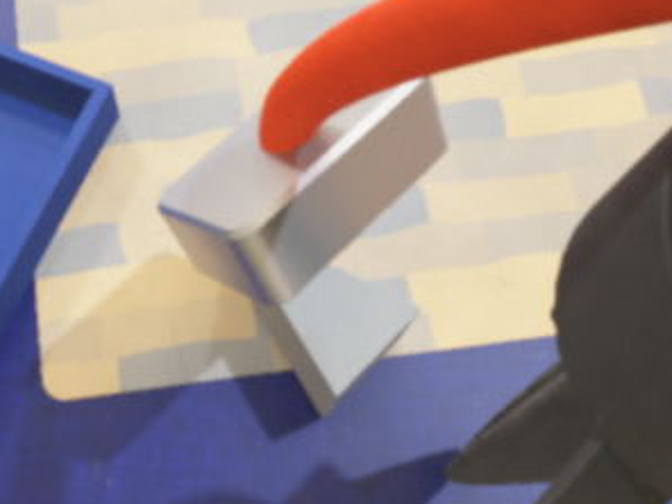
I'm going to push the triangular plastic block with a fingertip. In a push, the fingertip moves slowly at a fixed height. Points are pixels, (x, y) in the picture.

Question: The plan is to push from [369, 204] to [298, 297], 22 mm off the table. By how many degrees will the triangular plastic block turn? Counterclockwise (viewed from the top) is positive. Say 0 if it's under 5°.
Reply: 37
